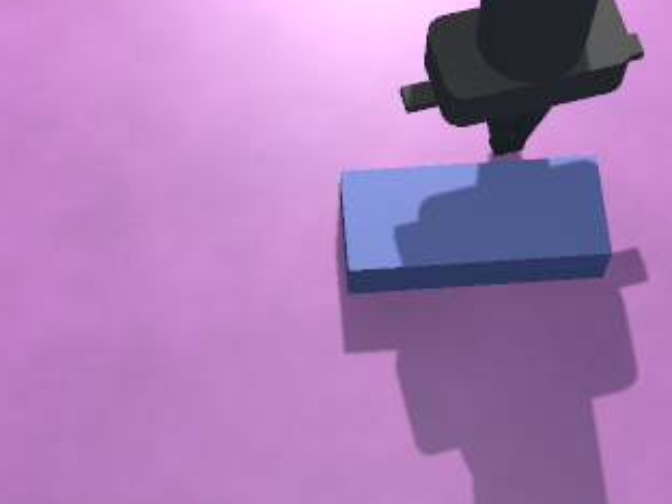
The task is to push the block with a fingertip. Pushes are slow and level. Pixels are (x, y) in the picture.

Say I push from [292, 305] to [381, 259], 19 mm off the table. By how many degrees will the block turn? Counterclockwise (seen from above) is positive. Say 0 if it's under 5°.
0
